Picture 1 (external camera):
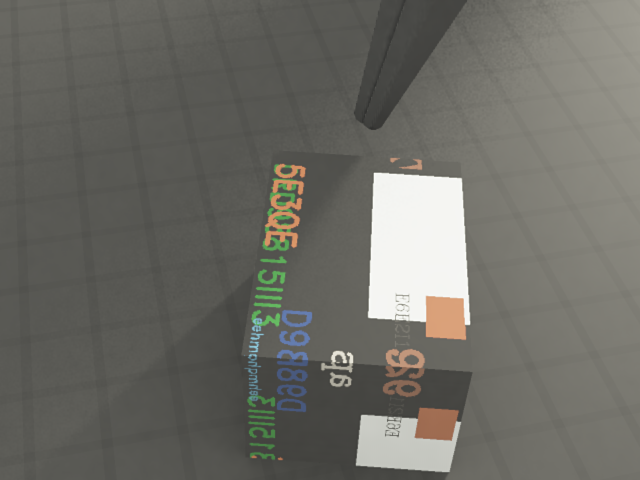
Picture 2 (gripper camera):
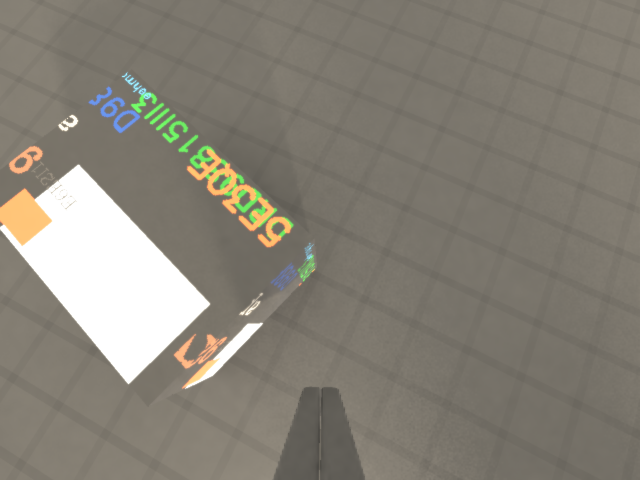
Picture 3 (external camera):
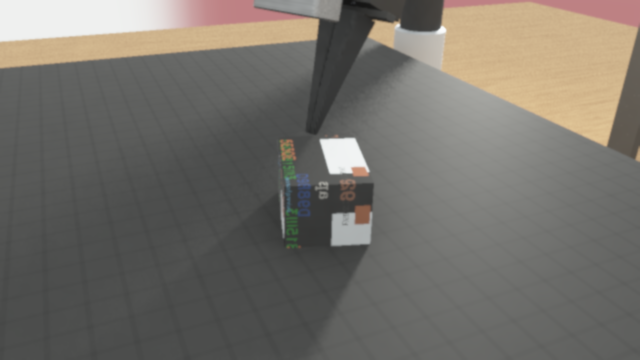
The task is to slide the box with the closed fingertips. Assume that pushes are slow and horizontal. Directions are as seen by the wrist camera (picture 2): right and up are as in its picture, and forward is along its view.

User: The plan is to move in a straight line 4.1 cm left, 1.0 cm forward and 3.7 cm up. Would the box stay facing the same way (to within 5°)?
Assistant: Yes

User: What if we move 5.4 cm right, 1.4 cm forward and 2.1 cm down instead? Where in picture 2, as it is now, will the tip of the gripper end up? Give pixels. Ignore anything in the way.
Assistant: (475, 434)

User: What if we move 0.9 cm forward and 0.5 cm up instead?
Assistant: (320, 363)

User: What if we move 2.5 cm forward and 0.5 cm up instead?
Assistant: (319, 347)
